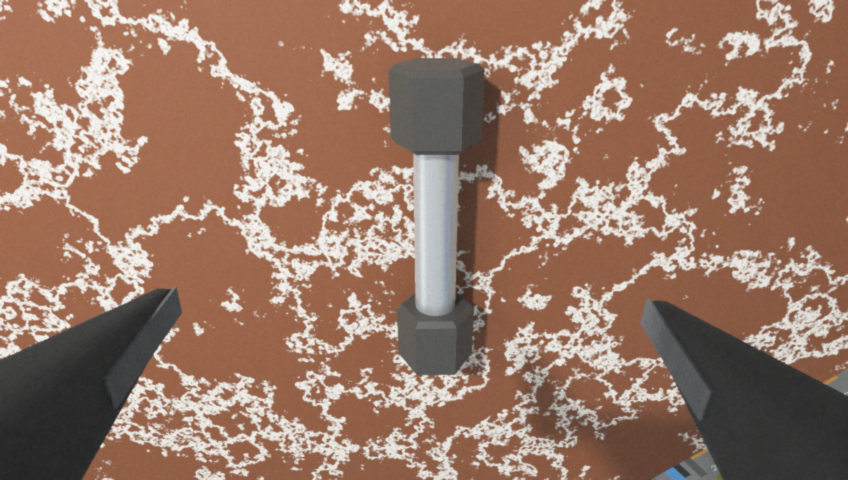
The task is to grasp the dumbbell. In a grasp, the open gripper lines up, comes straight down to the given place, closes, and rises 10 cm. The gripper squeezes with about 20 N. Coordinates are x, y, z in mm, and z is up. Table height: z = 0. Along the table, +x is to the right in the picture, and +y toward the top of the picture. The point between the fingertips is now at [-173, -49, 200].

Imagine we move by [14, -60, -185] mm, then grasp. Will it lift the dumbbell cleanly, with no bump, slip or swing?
Yes.
